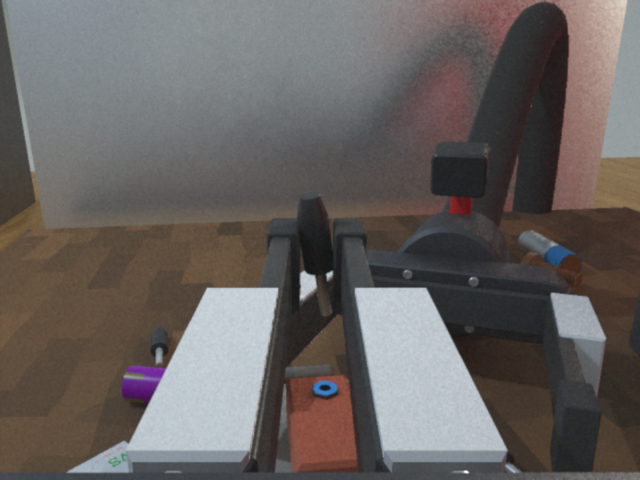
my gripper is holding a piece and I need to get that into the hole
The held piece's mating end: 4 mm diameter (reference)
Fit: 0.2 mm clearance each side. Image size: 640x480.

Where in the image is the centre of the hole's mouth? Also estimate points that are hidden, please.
[325, 387]
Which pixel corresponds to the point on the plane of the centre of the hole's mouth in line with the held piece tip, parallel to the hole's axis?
[325, 396]
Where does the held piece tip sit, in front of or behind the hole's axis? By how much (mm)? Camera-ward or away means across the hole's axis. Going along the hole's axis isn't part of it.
5.5 mm in front
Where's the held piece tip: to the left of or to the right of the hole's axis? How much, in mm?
0.3 mm right
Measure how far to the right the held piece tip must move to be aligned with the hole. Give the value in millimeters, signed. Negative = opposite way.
-0.3
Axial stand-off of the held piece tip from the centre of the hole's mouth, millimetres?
33.2 mm
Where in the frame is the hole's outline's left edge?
[319, 387]
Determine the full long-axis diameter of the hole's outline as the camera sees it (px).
12
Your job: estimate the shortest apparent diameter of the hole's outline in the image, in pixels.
7
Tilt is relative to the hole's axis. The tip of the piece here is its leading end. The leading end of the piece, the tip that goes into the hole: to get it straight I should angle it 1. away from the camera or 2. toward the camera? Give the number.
2
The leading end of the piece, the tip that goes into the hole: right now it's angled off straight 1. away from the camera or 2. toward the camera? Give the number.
1
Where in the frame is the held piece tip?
[326, 314]
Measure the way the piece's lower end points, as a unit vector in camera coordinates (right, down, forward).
[0.13, 0.90, 0.42]
